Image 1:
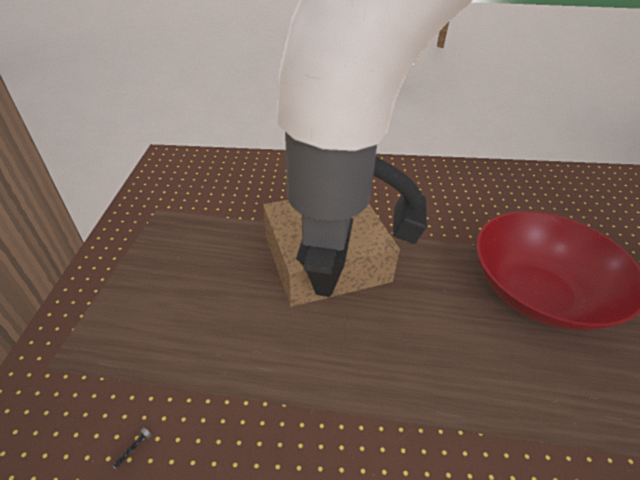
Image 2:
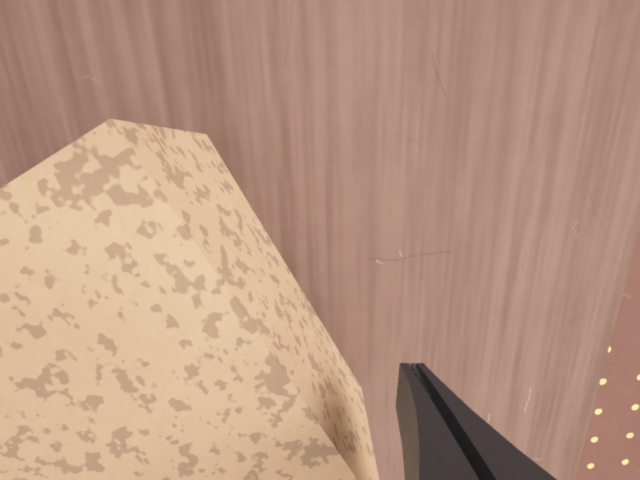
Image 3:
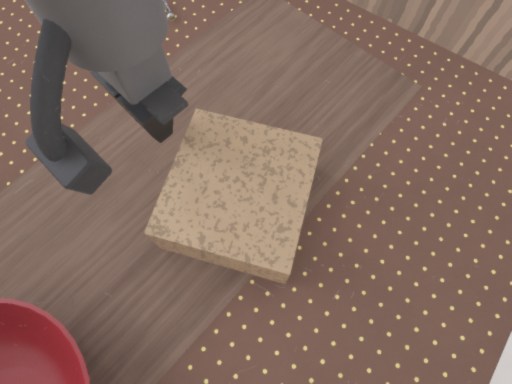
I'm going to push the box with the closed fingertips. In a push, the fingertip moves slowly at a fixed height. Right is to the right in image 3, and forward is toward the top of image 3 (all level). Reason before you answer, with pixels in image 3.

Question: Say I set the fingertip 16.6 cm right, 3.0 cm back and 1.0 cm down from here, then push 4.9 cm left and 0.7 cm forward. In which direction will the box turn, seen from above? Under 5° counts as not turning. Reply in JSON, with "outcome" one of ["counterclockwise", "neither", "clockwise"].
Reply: Center of mass: (239, 195)
Path: (344, 169) to (290, 163)
Looking along the push, its line passes 3.8 cm right of the center of mass.
Pushing on the right turns it counterclockwise.
Answer: {"outcome": "counterclockwise"}
